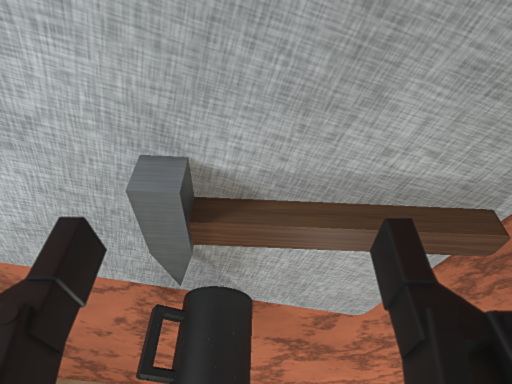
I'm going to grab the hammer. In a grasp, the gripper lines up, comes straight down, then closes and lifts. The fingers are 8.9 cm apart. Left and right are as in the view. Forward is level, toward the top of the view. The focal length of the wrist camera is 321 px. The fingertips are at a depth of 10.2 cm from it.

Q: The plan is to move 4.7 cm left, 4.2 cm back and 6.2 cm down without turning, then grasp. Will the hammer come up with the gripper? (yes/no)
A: yes

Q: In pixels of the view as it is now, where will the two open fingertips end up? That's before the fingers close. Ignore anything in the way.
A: (80, 181) and (241, 181)

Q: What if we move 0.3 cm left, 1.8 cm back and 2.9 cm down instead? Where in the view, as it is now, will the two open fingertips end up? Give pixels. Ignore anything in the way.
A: (131, 201) and (340, 201)

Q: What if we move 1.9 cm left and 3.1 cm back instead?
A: (78, 277) and (303, 280)

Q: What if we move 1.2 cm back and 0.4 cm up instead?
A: (106, 264) and (368, 266)

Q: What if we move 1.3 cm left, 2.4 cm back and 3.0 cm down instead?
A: (113, 208) and (314, 209)
